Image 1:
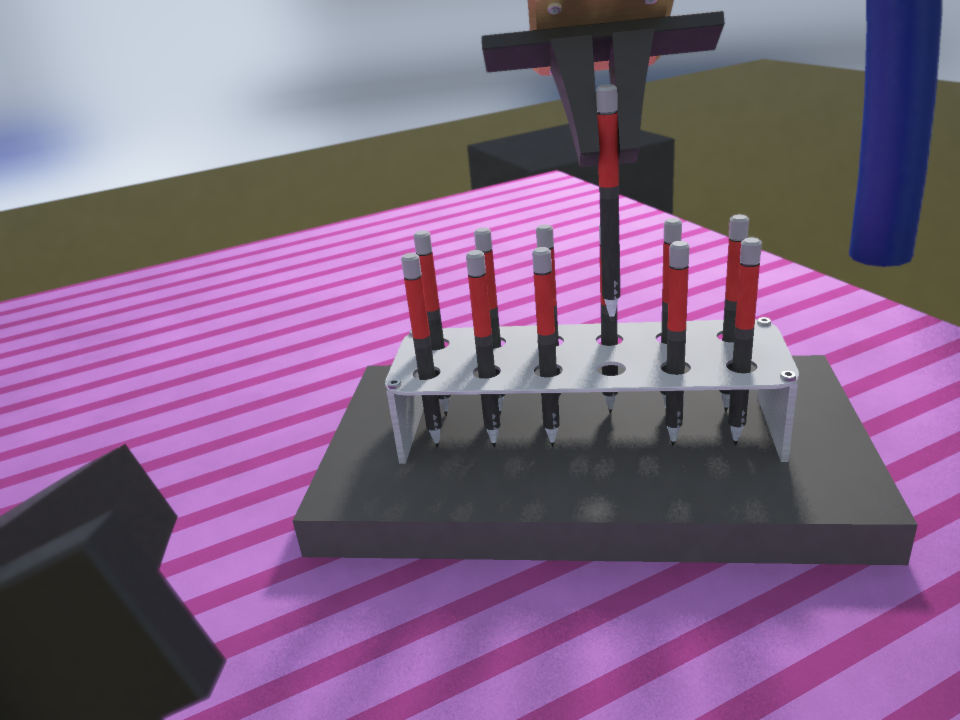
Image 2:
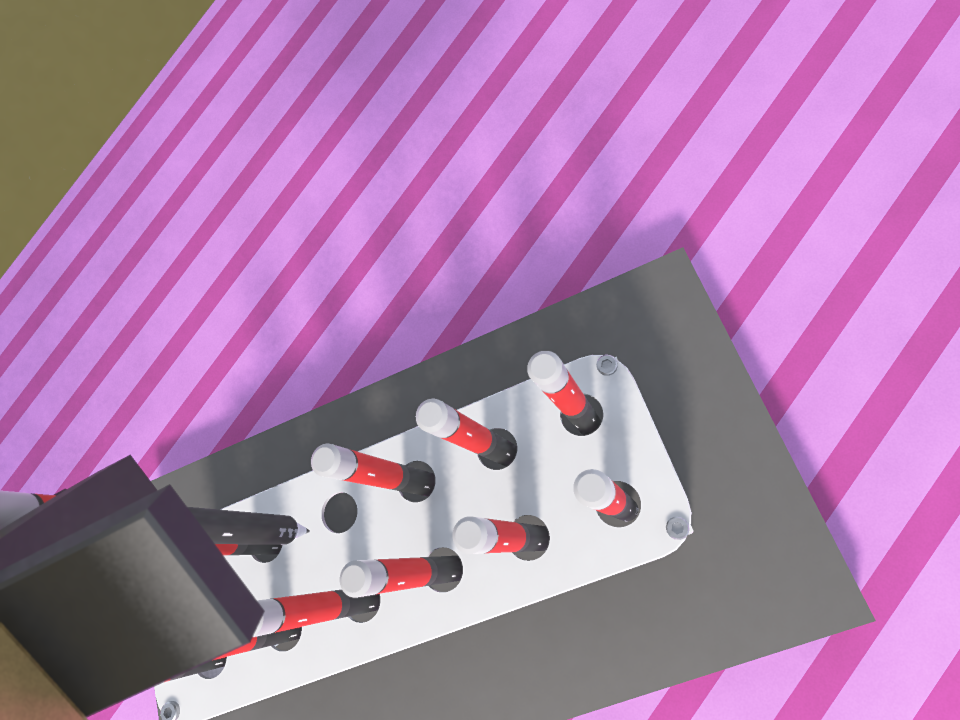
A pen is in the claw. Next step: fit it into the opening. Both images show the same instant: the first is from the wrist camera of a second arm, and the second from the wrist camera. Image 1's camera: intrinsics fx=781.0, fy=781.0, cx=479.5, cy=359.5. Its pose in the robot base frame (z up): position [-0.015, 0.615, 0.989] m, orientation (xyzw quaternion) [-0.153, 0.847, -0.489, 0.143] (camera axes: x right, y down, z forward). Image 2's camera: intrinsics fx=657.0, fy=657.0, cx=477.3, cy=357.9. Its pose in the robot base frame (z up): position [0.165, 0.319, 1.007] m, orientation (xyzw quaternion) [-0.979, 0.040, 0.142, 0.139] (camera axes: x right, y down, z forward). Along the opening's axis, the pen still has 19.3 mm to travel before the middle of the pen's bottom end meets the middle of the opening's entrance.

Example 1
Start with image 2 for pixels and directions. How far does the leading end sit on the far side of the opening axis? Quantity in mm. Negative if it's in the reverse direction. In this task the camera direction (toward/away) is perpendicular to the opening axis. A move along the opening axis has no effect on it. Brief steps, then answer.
Image 2: leading end at [308, 531], opening at [339, 512]
Image 1: leading end at [612, 321], opening at [611, 368]
Let g be the gap along the axis, d the offset away from image 2's camera, and s the offset downward in image 2
s ≈ 5.8 mm
In image 2 it looks 7.6 mm out along the axis: 0.48 g + 0.88 d - 0.03 s = 7.6
In image 1 it looks 19.8 mm out along the axis: 0.87 g - 0.18 d + 0.46 s = 19.8
Solving: g = 19.3 mm, d = -1.7 mm
Final answer: -1.7
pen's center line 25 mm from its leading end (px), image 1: [610, 266]
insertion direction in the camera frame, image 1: [0.09, 0.87, 0.48]
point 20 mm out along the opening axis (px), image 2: [304, 509]
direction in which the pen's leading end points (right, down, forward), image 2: [0.28, 0.27, 0.92]
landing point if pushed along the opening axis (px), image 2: [341, 532]
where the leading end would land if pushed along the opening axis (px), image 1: [612, 361]
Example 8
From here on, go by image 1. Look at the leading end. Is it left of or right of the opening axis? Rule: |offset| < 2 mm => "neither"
neither
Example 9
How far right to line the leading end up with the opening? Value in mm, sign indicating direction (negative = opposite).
-0.6
